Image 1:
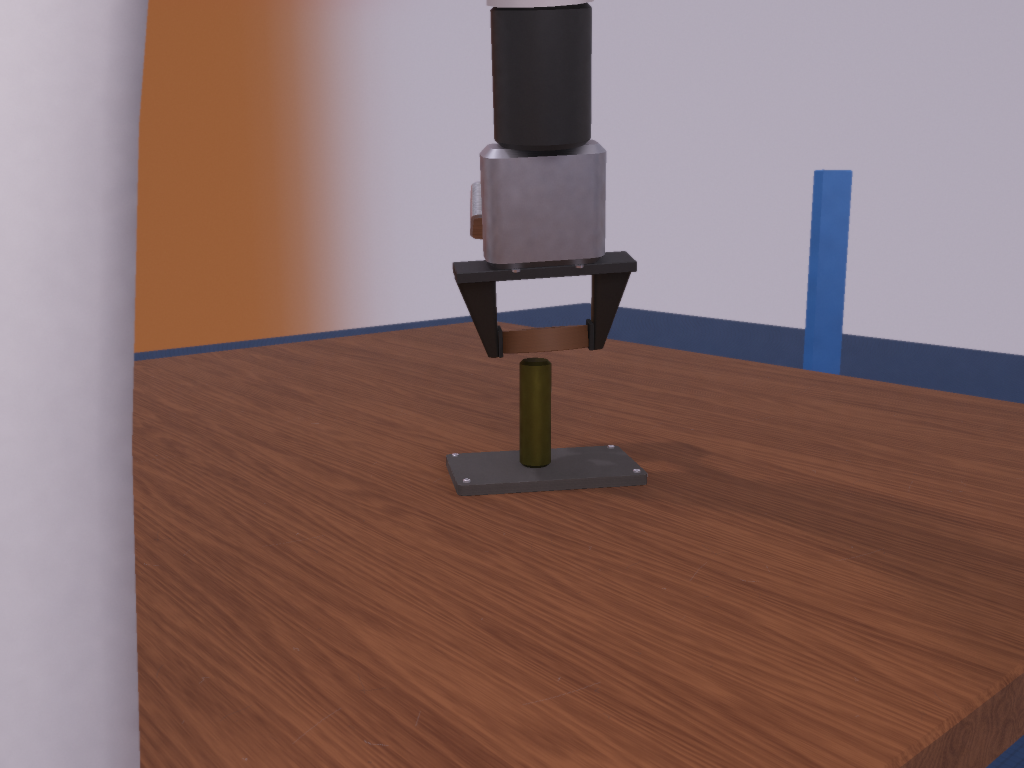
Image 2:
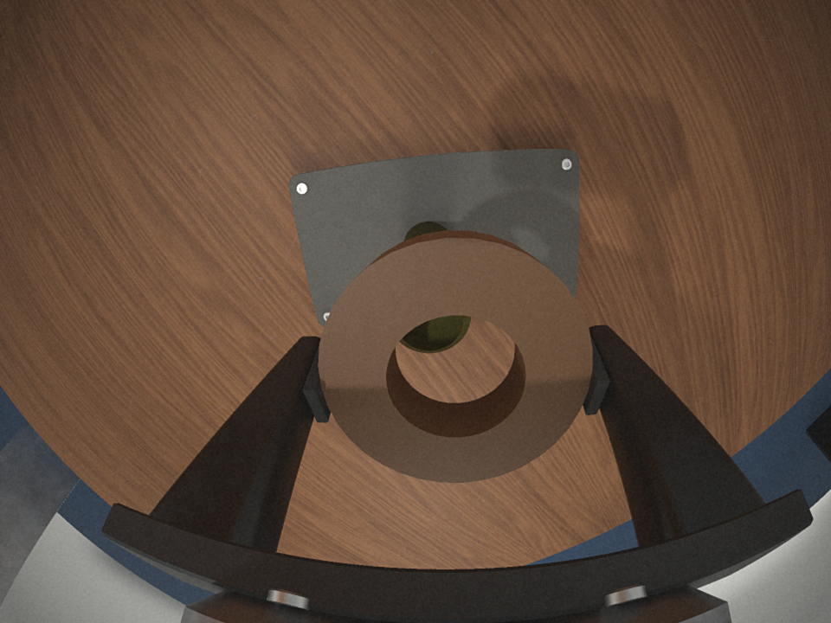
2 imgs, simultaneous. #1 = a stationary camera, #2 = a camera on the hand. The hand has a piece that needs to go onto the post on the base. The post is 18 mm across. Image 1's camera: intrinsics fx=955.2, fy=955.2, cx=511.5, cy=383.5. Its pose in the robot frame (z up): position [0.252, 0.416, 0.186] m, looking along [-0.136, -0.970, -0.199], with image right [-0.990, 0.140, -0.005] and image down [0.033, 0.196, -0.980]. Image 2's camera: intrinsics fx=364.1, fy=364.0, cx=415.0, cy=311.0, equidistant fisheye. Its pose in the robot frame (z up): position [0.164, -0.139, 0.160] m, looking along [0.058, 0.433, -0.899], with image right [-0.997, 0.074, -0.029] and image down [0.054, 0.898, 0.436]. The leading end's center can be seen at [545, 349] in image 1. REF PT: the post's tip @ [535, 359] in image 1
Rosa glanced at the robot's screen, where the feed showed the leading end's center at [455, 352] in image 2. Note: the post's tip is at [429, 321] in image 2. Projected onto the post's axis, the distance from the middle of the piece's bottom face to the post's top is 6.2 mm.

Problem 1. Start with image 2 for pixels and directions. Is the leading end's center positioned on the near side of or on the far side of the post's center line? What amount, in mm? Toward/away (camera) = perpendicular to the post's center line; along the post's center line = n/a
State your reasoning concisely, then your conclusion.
Image 2: leading end at [455, 352], post at [429, 321]
Image 1: leading end at [545, 349], post at [535, 359]
Let g be the gap along the axis, d the offset away from image 2's camera, and s the offset to the right in image 2
s ≈ 4.9 mm
In image 2 it looks 6.2 mm out along the axis: 0.46 g + 0.88 d - 0.06 s = 6.2
In image 1 it looks 5.6 mm out along the axis: 0.98 g - 0.17 d + 0.03 s = 5.6
Solving: g = 6.3 mm, d = 4.1 mm
So: 4.1 mm to the far side
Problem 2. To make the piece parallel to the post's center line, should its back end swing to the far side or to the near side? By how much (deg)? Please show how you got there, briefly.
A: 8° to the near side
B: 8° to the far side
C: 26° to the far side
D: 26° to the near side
If it were straight, the piece would be seen about 33° from end-on
It's seen about 25° from end-on
Its back end leans 33 - 25 = 8° to the near side, so its leading end points to the far side
So: B
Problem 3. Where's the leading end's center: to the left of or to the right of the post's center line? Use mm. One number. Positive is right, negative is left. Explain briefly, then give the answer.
Leading end at [455, 352], post at [429, 321]
Gap along the axis ≈ 6.2 mm
Pushed straight on, it lands at [453, 337]
Its miss has a component of 23.0 px right
Scale that way ≈ 4.71 px/mm
Offset = 23.0 / 4.71 = 4.9 mm
So: 4.9
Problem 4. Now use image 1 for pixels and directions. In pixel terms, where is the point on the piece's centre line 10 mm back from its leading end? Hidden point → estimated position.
[544, 331]
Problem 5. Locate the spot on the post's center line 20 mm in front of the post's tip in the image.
[535, 324]
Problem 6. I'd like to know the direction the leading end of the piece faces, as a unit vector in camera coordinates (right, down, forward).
[0.07, 0.99, 0.08]
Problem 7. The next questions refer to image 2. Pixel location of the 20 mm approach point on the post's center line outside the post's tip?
[429, 378]
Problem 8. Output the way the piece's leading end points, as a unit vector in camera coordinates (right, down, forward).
[0.09, -0.32, 0.94]
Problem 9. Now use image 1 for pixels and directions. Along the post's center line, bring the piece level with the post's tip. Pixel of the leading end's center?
[545, 360]
